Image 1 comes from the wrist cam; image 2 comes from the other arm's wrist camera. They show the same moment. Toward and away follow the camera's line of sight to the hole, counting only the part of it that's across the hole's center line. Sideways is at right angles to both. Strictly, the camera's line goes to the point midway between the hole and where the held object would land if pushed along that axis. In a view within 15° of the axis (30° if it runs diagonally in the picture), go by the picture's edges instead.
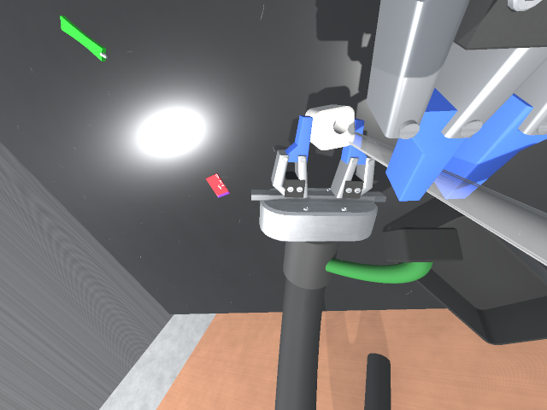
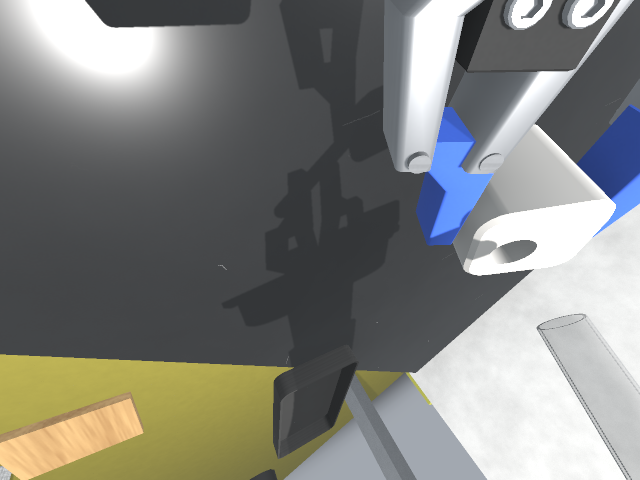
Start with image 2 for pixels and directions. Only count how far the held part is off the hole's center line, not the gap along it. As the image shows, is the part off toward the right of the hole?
Yes

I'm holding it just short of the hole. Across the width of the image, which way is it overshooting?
To the right.

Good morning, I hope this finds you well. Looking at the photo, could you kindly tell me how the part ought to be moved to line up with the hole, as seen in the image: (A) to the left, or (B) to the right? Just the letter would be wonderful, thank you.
A

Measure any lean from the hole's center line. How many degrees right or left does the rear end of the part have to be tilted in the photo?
3° left.

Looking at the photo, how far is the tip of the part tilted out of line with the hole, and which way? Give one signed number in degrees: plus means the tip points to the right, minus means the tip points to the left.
-3°

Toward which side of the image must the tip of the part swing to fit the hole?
Right

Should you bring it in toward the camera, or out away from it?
Out away from it

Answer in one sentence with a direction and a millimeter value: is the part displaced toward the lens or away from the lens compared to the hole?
It is displaced 6.8 mm toward the lens.
